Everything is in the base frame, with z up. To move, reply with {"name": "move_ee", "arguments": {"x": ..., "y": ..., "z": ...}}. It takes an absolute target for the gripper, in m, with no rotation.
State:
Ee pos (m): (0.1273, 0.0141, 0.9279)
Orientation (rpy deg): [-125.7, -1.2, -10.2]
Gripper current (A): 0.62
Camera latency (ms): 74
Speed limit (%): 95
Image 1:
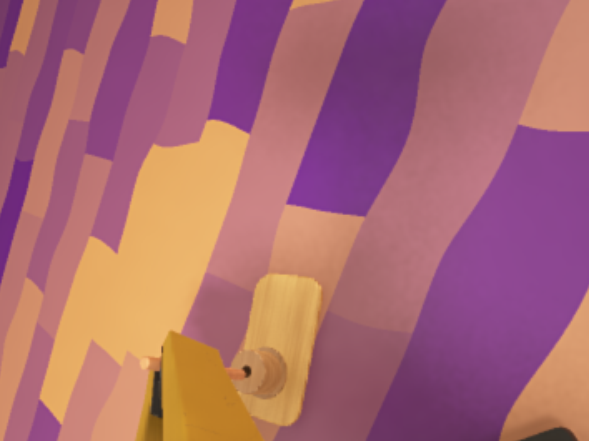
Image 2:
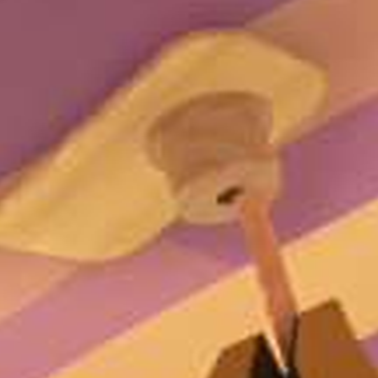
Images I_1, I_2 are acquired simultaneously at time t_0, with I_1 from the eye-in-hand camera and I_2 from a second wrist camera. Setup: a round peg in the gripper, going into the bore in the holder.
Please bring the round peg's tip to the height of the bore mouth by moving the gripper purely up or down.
{"name": "move_ee", "arguments": {"x": 0.1273, "y": 0.0141, "z": 0.9277}}

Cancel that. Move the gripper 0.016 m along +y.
{"name": "move_ee", "arguments": {"x": 0.1273, "y": 0.0301, "z": 0.9279}}
